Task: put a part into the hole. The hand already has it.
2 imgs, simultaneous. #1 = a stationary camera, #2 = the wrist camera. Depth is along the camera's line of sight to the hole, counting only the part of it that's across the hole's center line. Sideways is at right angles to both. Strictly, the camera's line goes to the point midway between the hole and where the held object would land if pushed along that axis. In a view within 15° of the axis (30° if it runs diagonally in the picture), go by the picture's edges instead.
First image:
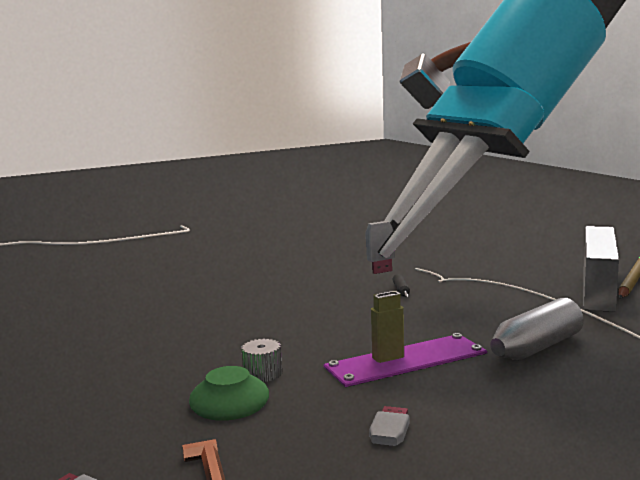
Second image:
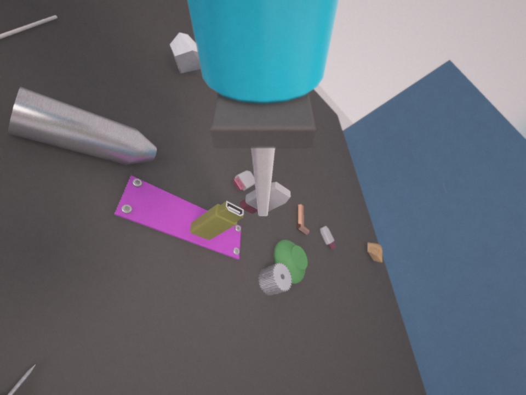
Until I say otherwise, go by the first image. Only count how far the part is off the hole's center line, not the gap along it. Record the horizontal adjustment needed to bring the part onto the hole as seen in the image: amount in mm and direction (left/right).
3.0 mm right
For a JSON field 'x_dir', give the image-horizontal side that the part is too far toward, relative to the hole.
left
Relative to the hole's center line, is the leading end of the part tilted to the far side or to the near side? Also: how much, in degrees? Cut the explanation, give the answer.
3 deg to the near side
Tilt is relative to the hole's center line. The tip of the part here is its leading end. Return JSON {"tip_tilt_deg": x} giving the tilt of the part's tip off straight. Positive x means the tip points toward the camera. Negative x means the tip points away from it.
{"tip_tilt_deg": 3}
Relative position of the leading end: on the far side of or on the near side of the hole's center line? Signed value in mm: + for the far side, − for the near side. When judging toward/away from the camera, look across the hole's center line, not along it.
5.6
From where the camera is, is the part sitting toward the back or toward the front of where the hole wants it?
back
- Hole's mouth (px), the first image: [386, 294]
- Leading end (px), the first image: [381, 272]
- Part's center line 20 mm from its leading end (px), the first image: [380, 243]
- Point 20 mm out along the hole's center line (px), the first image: [386, 266]
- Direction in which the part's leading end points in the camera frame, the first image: [0.07, 0.98, 0.19]
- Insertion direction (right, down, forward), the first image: [0.05, 0.97, 0.25]
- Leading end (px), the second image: [246, 208]
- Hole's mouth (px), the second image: [234, 209]
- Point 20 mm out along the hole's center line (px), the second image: [252, 198]
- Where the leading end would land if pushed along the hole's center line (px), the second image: [234, 216]
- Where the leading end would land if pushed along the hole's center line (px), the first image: [382, 291]
